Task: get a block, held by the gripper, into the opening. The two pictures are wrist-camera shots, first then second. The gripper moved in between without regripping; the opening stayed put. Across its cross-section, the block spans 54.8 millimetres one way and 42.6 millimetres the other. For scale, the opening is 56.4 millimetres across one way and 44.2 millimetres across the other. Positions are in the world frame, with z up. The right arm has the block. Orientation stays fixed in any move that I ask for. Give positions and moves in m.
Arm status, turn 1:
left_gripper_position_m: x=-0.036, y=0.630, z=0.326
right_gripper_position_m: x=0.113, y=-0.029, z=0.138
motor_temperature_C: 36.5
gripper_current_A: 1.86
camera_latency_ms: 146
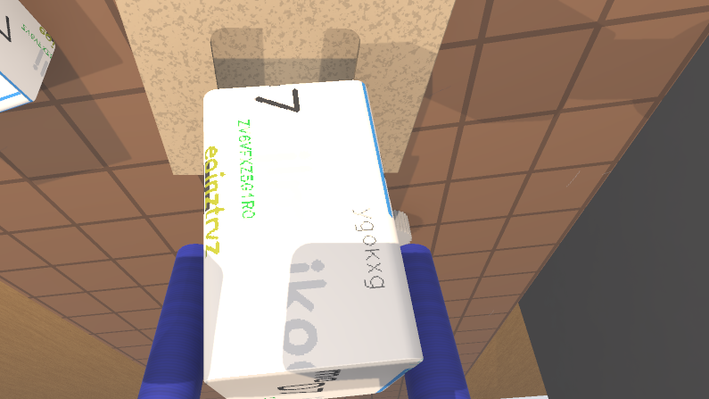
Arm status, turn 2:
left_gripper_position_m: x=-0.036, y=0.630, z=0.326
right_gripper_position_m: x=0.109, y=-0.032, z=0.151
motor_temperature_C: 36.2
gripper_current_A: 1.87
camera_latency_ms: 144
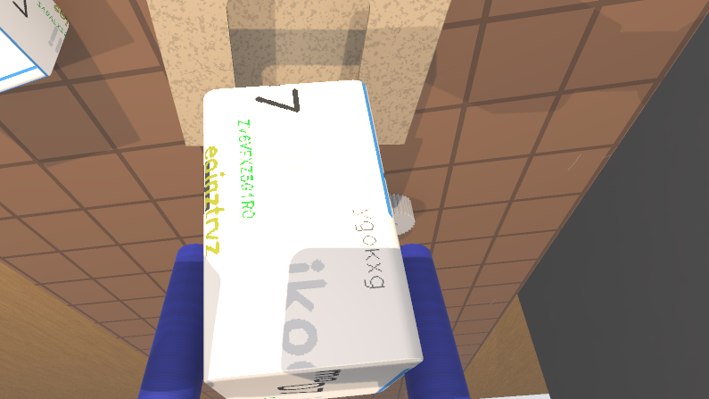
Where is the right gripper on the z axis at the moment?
0.151 m

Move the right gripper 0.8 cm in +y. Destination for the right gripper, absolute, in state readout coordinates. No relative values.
x=0.109, y=-0.024, z=0.151
